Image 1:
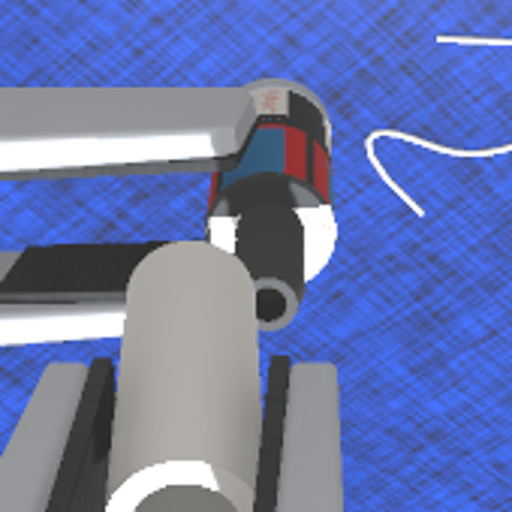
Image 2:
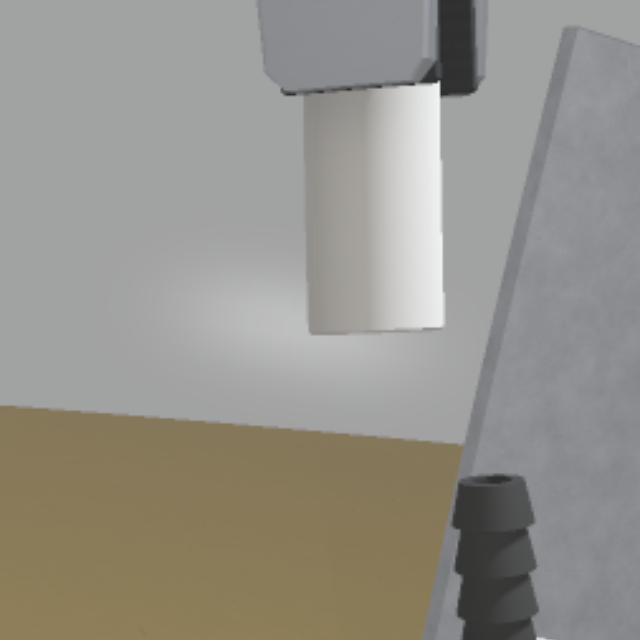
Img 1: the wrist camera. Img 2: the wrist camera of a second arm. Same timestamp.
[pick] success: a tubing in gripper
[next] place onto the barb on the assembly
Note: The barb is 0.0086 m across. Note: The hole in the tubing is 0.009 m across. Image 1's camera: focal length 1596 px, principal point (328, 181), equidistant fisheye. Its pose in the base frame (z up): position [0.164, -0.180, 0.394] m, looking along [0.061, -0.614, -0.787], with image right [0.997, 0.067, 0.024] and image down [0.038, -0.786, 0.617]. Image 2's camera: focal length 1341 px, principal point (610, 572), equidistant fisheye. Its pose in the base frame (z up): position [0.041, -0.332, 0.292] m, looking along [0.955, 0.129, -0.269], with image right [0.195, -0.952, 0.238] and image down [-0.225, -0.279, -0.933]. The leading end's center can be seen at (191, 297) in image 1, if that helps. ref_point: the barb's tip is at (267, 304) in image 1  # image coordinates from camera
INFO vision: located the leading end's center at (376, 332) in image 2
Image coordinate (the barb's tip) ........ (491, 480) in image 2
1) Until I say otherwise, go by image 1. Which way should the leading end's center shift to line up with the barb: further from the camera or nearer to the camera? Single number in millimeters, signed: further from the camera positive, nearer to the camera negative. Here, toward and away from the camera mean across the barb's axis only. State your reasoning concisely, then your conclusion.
Image 1: leading end at (191, 297), barb at (267, 304)
Image 2: leading end at (376, 332), barb at (491, 480)
Let g be the gap along the axis, d the offset away from image 1's camera, and s the offset to the right in image 1
s ≈ -8.1 mm
In image 1 it looks -0.5 mm out along the axis: 0.46 g + 0.89 d + 0.04 s = -0.5
In image 2 it looks 14.7 mm out along the axis: 0.98 g - 0.06 d + 0.17 s = 14.7
Solving: g = 15.9 mm, d = -8.4 mm
Answer: 8.4
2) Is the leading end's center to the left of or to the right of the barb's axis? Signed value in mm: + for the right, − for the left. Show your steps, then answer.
Leading end at (191, 297), barb at (267, 304)
Gap along the axis ≈ 15.8 mm
Pushed straight on, it lands at (199, 231)
Its miss has a component of 73.6 px to the left
Scale that way ≈ 9.03 px/mm
Offset = 73.6 / 9.03 = 8.2 mm
Answer: -8.2
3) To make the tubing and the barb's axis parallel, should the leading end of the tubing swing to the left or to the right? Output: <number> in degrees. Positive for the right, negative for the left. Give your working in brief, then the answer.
Leading end at (191, 297)
30 mm back along its center line: (187, 460)
If it were straight, that would be at (171, 459)
The difference has a component of 16.1 px to the right
At about 11.89 px/mm, that's 16.1 / 11.89 = 1.4 mm
Its rear end leans asin(1.4 / 30) = 3° that way, so its leading end points to the left
Answer: 3
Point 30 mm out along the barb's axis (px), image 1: (263, 449)
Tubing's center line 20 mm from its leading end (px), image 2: (371, 124)
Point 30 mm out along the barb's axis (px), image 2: (481, 181)
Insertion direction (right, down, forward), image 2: [0.02, 0.97, 0.25]
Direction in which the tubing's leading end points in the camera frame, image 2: [0.02, 0.98, 0.20]
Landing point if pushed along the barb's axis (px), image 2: (384, 494)
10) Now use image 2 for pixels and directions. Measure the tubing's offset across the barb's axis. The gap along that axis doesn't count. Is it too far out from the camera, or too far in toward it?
Too far in toward the camera, 4.6 mm.
